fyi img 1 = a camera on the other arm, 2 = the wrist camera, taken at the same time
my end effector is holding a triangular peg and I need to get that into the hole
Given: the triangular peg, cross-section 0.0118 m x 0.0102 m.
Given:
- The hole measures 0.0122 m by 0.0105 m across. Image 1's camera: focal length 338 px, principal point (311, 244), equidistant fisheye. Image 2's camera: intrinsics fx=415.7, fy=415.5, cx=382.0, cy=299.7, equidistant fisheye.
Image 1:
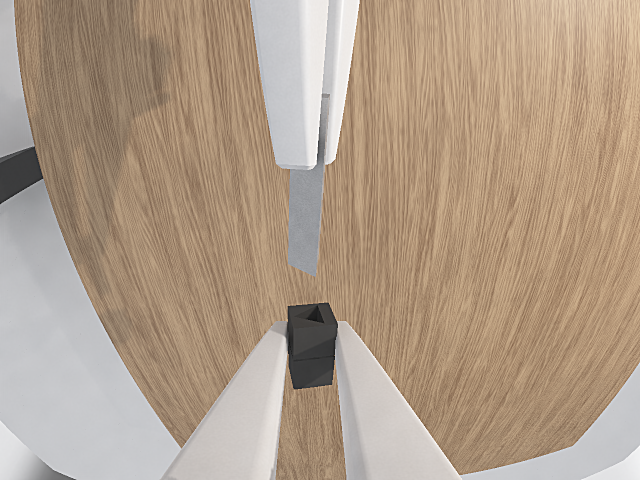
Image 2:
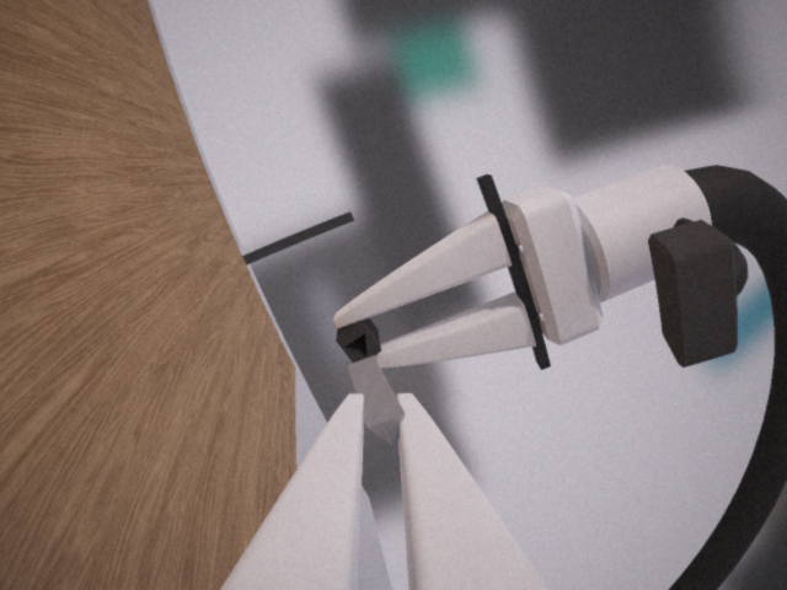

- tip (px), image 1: (307, 265)
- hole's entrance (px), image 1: (311, 314)
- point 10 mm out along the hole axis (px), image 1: (312, 292)
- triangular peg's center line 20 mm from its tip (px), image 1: (310, 214)
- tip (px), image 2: (363, 367)
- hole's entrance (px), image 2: (358, 346)
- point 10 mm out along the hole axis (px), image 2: (359, 353)
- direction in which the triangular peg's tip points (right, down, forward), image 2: [-0.18, -0.17, 0.97]
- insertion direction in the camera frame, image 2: [-0.07, -0.25, 0.97]
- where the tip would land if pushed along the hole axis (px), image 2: (362, 349)
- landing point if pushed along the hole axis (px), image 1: (306, 315)

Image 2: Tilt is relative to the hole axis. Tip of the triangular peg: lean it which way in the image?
Right

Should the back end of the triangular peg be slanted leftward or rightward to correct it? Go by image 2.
It should be slanted leftward.

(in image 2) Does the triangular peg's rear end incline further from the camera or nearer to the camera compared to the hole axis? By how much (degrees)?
nearer, 4 degrees

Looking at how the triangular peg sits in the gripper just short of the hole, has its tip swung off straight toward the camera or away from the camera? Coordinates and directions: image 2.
Its tip has swung 4° away from the camera.

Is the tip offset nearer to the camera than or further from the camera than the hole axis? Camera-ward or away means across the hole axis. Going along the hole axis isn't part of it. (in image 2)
further

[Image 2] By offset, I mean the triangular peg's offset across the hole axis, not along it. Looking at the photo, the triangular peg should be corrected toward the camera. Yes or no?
Yes

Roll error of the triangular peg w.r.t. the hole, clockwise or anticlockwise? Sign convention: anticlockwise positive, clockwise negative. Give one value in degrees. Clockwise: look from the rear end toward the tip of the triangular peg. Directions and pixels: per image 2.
-17

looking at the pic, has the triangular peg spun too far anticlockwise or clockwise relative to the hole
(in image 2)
clockwise

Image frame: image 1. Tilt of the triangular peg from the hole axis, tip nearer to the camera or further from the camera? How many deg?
further, 8 degrees
